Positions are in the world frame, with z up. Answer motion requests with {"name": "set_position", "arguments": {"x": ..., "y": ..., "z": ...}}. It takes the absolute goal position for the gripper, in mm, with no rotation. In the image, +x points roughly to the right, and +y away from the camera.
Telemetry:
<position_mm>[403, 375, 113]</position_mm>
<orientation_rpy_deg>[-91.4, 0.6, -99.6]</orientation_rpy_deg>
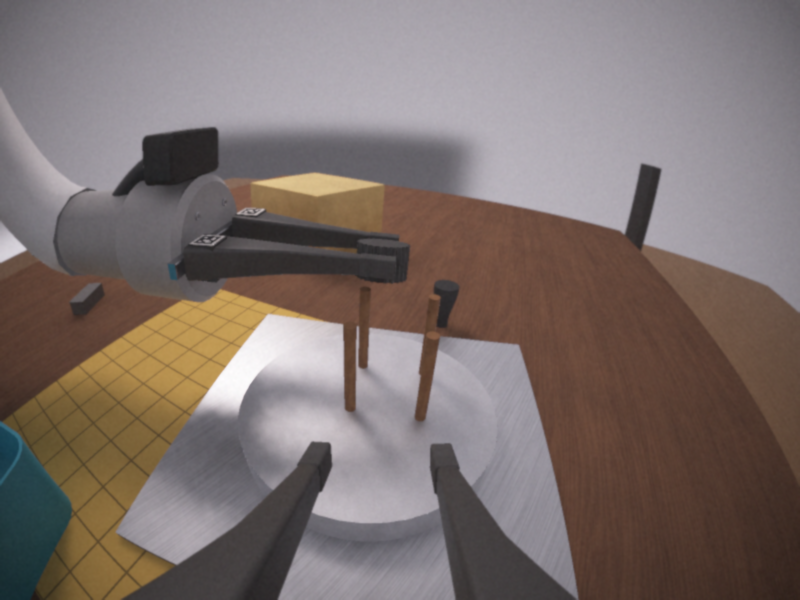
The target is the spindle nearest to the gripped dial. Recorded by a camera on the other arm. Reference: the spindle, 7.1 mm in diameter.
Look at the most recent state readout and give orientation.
[-91.4, 0.6, -99.6]

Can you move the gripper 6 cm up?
{"name": "set_position", "arguments": {"x": 403, "y": 375, "z": 173}}
